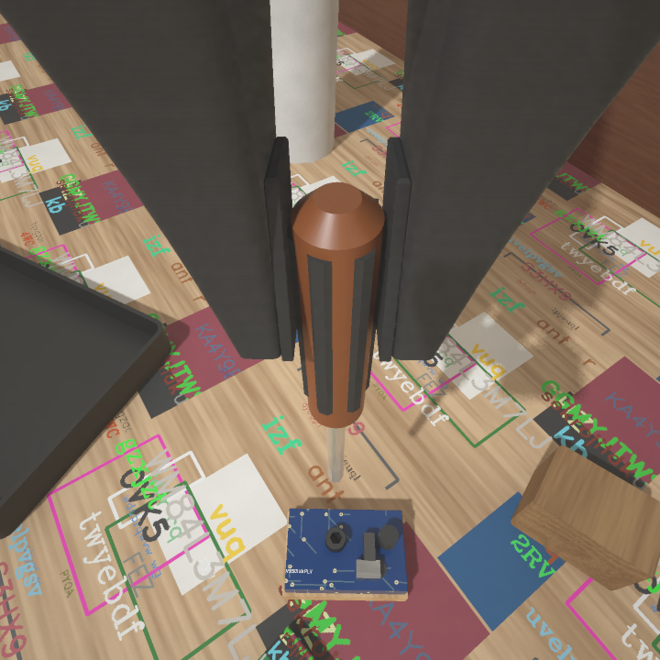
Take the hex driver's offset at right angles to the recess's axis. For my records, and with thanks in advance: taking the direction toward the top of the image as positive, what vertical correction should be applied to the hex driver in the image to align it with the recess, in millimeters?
-2 mm
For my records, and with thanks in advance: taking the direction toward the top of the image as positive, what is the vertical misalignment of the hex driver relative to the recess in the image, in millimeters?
+2 mm
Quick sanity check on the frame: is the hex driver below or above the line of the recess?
Above
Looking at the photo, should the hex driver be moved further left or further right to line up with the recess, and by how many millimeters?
Further right, 2 mm
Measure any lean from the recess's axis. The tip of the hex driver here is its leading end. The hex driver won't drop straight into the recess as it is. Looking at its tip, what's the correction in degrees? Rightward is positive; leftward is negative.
-1.8°
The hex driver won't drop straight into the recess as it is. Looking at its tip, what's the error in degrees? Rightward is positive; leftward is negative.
+1.8°
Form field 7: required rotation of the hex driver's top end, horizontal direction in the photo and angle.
Right, 1.8°
